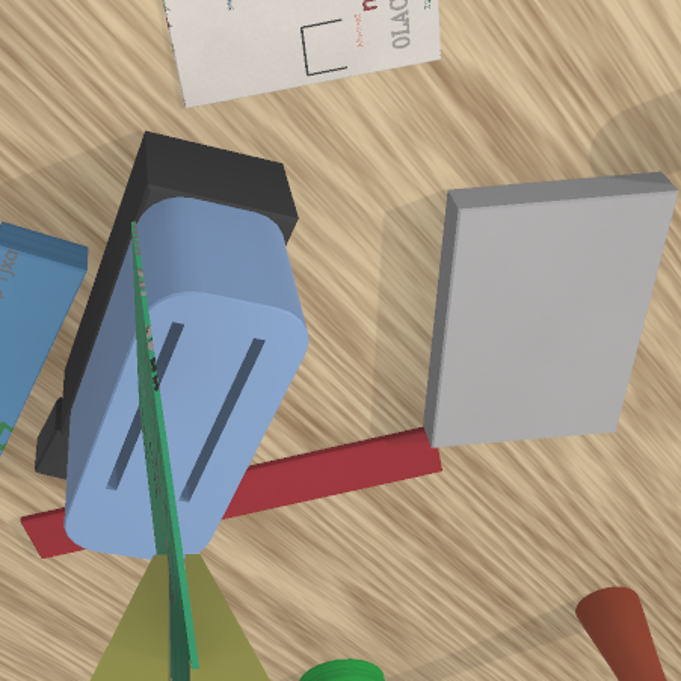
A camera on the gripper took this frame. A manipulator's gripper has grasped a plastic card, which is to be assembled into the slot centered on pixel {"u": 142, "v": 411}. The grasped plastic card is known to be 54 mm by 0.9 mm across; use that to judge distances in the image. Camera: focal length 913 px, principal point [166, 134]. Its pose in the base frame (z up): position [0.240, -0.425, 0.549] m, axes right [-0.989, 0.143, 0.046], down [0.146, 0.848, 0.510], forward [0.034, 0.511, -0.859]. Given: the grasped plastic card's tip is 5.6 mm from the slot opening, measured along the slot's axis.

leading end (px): [137, 320]
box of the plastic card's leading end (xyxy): [131, 226, 142, 400]
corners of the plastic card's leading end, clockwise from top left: [131, 226], [136, 226], [142, 400], [138, 400]
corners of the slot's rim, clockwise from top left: [172, 321], [184, 324], [116, 490], [105, 488]
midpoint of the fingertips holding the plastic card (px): [177, 597]
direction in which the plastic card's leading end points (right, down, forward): [-0.12, -0.57, 0.81]
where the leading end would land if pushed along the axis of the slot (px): [137, 302]
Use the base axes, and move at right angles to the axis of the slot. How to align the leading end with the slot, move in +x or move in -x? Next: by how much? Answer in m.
+x, 0.0040 m
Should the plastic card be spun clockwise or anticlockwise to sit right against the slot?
clockwise
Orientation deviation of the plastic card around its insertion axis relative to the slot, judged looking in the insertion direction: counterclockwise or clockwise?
counterclockwise
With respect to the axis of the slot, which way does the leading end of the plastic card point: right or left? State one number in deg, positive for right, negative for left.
-4
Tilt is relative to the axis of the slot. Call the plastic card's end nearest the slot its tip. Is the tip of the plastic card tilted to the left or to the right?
The tip is tilted to the left.
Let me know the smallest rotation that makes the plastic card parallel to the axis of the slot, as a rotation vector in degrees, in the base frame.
[5, 4, 0]
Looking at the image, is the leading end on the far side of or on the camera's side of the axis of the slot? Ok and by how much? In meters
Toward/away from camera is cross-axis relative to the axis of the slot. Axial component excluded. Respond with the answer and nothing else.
camera's side, 0.0330 m
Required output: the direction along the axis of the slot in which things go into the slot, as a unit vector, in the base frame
[0.00, 0.00, -1.00]
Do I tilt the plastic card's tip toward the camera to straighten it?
No.
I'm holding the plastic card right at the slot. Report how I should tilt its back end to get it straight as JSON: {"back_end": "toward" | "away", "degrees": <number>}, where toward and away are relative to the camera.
{"back_end": "toward", "degrees": 5}
